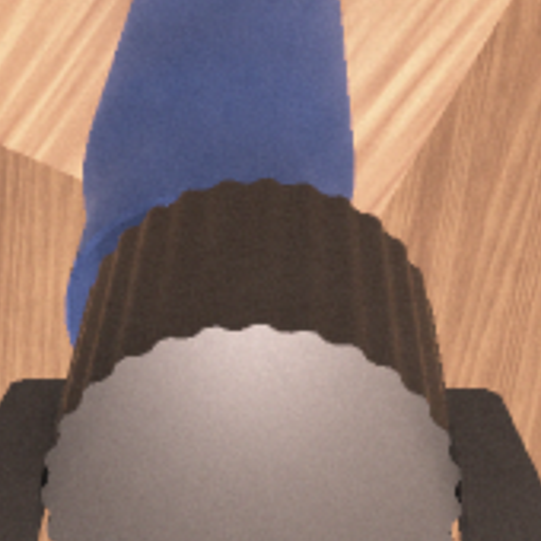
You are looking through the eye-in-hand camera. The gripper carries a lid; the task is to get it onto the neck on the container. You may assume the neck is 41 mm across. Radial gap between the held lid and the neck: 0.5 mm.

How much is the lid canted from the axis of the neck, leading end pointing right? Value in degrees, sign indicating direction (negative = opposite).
0.0
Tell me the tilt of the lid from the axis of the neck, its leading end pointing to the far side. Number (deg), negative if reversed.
0.0
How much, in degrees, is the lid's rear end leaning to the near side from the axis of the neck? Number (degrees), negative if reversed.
0.0
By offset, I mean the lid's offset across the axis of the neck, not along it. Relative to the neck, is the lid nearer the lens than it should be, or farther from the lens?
Nearer
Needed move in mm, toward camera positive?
-6.8 mm
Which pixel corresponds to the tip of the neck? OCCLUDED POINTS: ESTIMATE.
[203, 318]
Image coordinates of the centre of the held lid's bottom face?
[259, 332]
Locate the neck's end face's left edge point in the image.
[69, 309]
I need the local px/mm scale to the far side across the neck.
5.8
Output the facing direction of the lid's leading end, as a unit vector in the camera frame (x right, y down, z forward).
[-0.01, -0.32, 0.95]
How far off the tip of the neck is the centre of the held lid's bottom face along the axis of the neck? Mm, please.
11.9 mm
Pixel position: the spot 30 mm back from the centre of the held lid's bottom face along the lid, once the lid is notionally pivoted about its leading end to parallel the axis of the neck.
[252, 491]
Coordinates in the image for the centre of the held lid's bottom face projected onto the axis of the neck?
[197, 369]
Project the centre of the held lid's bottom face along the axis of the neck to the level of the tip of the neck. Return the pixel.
[261, 282]
